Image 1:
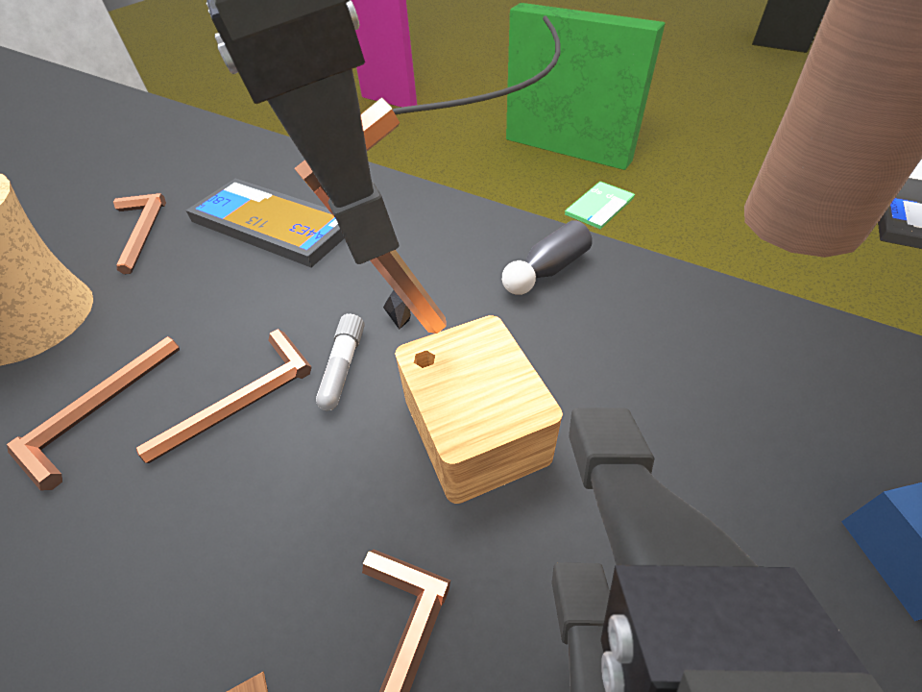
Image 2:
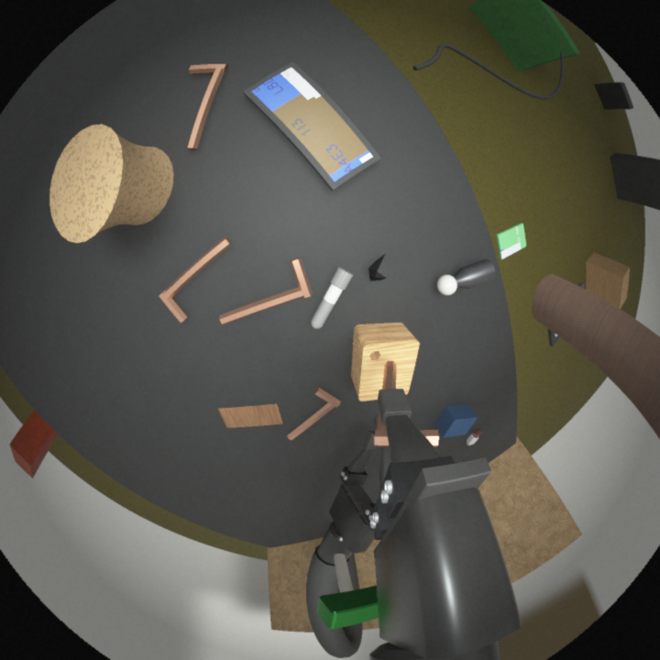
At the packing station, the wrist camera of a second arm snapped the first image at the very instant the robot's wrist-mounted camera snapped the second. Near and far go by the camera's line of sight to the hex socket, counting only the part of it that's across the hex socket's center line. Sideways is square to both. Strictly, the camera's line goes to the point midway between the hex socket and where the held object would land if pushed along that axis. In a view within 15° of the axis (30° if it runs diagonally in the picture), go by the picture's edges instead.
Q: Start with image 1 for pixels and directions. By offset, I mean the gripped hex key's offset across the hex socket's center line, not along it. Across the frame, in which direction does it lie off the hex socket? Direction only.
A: right
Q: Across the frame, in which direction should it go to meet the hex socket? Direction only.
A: left
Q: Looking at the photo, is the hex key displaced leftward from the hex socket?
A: No
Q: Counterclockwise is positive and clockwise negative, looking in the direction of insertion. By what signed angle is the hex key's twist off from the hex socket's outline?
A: +9°
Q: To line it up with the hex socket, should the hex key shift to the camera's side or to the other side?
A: the camera's side
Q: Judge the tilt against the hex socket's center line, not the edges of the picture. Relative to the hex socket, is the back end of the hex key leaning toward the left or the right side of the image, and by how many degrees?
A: Toward the left side, 22 degrees
